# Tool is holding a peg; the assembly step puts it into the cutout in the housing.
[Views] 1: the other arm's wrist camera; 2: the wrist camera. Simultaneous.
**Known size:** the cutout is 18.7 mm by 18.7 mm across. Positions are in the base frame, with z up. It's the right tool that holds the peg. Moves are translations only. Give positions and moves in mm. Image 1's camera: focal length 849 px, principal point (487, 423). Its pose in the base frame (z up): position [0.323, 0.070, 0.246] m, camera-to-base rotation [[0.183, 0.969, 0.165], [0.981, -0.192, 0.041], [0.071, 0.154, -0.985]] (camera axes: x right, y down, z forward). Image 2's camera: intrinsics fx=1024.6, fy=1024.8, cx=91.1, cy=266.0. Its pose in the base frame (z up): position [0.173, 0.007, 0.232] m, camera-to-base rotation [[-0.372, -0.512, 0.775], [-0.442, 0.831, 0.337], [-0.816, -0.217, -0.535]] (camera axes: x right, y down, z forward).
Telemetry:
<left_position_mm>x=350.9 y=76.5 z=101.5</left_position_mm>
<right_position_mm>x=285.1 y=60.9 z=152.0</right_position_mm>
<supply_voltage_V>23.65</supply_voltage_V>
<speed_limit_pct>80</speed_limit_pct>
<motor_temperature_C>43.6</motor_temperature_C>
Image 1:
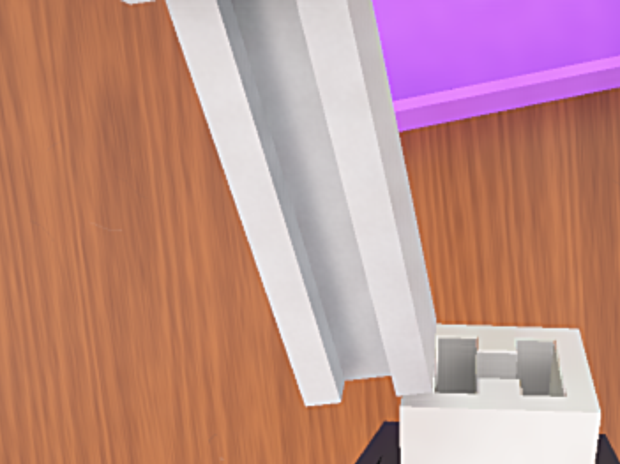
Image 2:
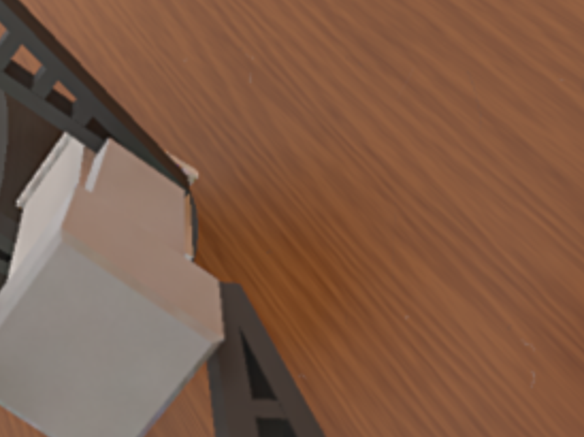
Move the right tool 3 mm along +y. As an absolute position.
x=285.1 y=63.9 z=152.0
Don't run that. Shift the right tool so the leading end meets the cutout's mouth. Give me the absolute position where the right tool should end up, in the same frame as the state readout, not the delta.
x=289.5 y=78.7 z=145.6
